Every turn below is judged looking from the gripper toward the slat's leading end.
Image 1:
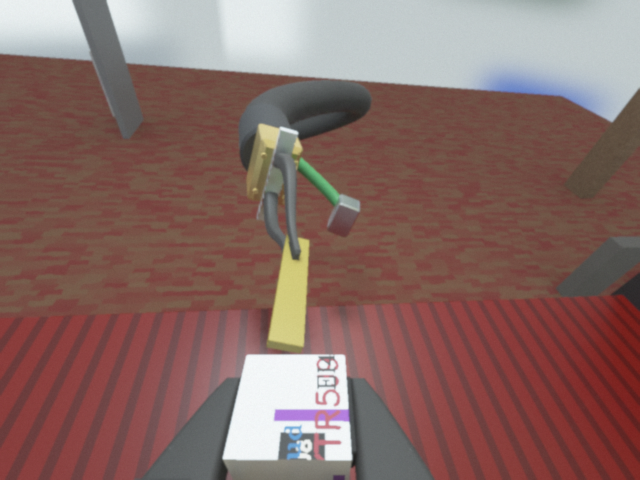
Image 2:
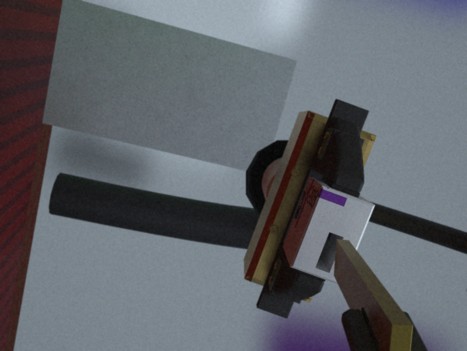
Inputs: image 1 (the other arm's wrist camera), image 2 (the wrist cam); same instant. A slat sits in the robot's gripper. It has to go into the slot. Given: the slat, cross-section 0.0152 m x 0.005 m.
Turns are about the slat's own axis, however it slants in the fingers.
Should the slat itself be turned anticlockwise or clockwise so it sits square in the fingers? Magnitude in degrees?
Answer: 3 degrees anticlockwise
